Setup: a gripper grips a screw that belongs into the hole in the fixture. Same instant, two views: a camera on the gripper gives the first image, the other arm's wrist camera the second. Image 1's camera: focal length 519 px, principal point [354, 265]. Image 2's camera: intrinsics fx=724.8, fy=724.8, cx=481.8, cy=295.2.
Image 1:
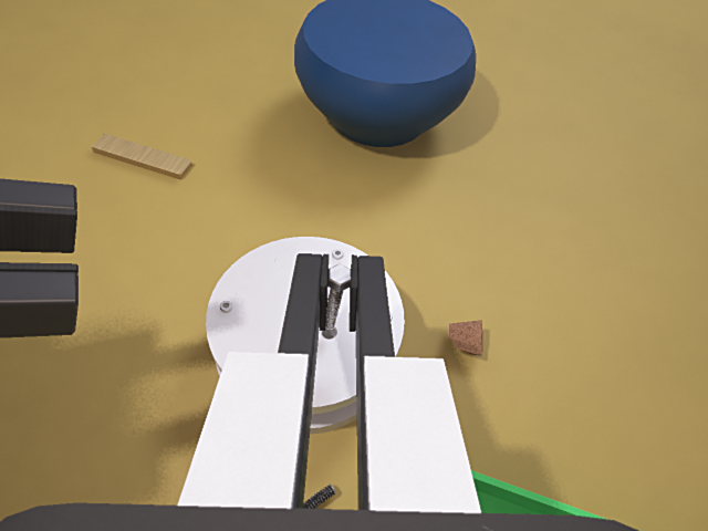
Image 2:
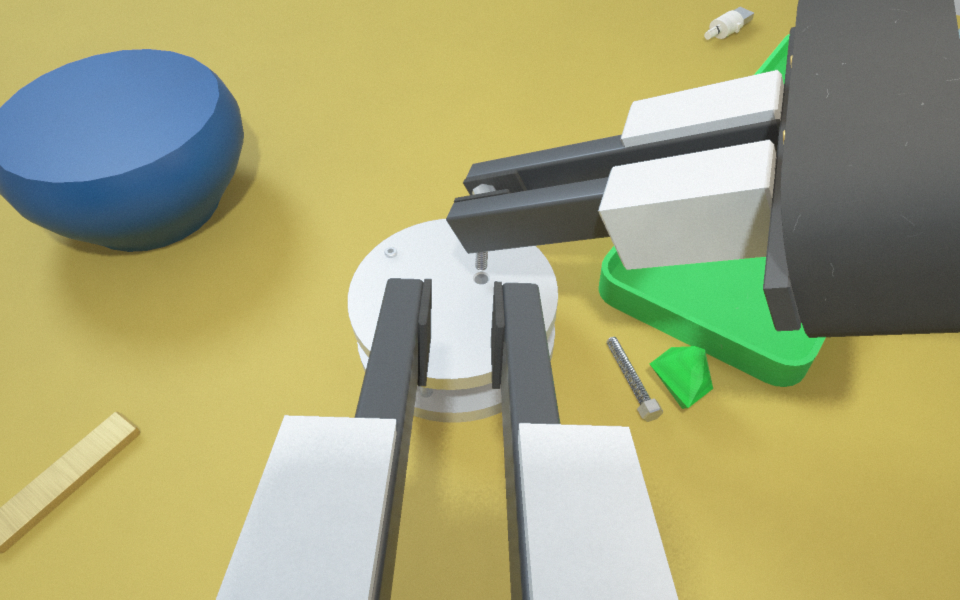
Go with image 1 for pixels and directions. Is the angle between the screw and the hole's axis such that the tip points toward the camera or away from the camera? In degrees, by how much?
2.8° away

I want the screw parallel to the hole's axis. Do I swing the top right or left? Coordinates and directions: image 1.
Left

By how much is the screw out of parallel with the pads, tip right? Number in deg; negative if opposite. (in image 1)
-5.3
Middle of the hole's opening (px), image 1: [328, 332]
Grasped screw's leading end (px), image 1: [329, 324]
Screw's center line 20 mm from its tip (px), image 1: [334, 299]
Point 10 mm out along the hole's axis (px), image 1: [329, 319]
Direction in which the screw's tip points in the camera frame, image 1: [-0.14, 0.54, 0.83]
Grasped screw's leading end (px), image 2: [481, 267]
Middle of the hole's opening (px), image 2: [481, 278]
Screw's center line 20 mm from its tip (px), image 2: [483, 228]
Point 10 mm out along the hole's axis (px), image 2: [480, 260]
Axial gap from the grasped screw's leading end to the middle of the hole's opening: 6.3 mm
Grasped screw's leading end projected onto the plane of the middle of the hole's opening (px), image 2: [481, 278]
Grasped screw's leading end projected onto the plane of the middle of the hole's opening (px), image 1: [328, 332]
